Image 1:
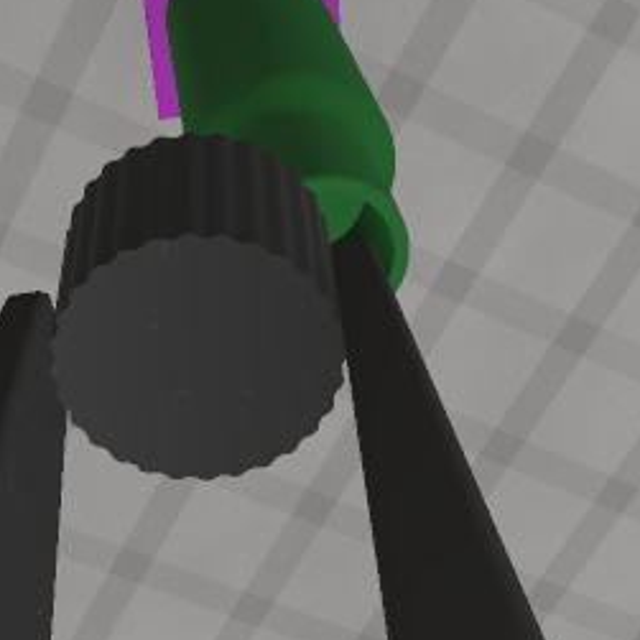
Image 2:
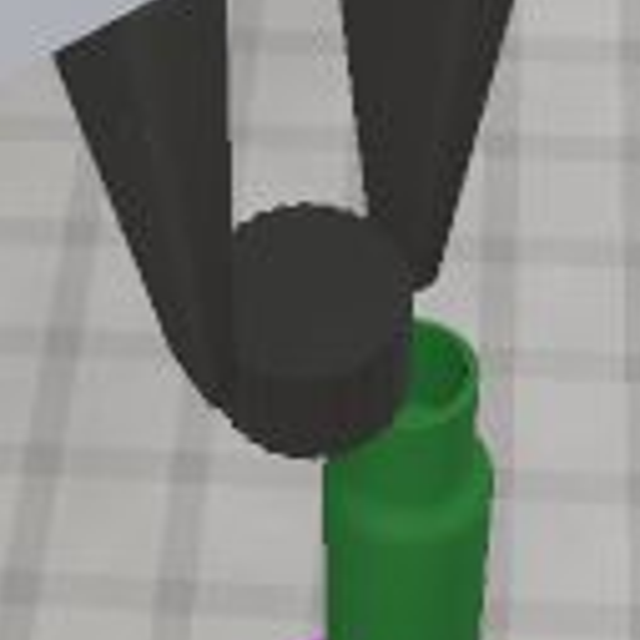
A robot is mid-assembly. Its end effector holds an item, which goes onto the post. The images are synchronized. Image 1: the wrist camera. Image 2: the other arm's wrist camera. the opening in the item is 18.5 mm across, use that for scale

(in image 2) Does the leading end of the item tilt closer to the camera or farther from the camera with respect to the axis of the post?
Farther

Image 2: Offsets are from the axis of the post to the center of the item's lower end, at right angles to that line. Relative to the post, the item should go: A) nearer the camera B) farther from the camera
B

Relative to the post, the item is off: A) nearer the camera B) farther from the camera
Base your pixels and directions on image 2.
A

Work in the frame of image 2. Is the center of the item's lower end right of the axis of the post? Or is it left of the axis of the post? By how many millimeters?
Left, 12 mm

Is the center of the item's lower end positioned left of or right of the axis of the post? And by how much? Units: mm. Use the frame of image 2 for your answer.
Left, 12 mm

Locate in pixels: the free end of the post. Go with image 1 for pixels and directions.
(323, 257)

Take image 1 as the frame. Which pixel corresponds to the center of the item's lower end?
(197, 251)

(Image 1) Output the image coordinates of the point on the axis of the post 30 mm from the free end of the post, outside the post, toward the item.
(376, 418)

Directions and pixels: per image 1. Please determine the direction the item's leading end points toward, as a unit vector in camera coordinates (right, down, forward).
[0.00, -0.53, 0.85]

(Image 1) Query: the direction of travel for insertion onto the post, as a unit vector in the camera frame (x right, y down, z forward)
[-0.07, -0.45, 0.89]

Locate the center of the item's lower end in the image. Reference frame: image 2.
(311, 372)

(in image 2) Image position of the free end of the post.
(411, 370)

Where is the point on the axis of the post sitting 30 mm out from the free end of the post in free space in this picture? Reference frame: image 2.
(416, 209)

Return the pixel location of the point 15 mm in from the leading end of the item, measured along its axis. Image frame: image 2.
(306, 306)

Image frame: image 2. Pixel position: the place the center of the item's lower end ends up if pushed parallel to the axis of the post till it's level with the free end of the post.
(312, 386)

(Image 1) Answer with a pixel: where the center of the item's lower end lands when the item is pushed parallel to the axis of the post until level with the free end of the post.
(195, 238)
